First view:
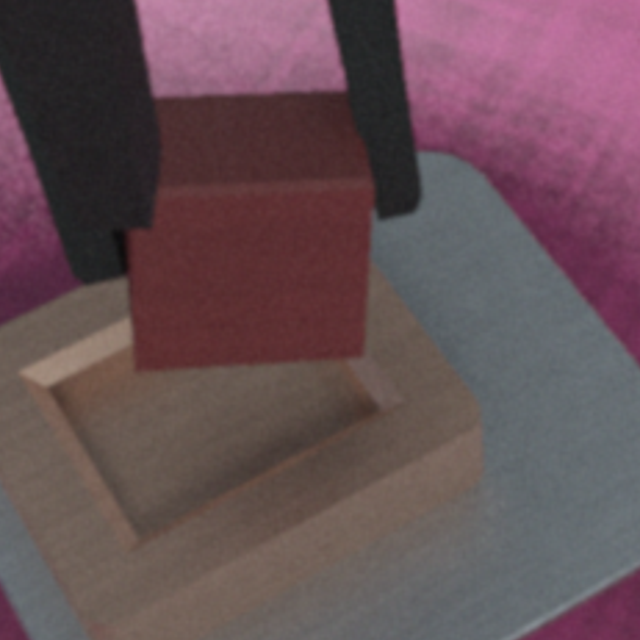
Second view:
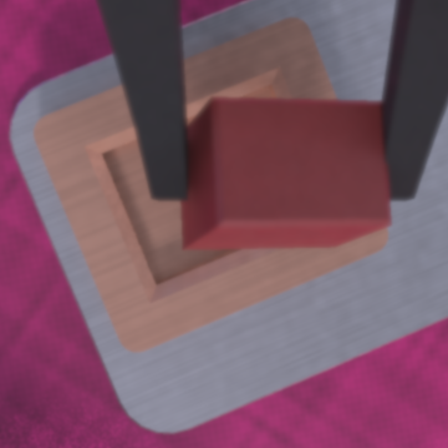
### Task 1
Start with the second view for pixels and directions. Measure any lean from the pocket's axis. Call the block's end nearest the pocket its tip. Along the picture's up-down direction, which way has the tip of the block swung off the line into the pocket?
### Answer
Downward
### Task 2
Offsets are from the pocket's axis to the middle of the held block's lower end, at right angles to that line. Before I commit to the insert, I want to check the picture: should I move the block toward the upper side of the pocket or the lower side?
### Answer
Move it toward the upper side in the picture.
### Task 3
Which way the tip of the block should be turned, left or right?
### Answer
It should be turned to the right.
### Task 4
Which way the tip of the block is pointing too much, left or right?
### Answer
It points too much to the left.
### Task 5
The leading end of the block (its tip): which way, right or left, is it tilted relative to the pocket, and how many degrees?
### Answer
Left, 9°
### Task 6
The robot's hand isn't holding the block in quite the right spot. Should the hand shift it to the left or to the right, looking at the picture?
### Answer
It should shift it to the left.
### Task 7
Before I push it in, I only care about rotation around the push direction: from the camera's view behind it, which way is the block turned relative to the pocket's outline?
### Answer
Clockwise
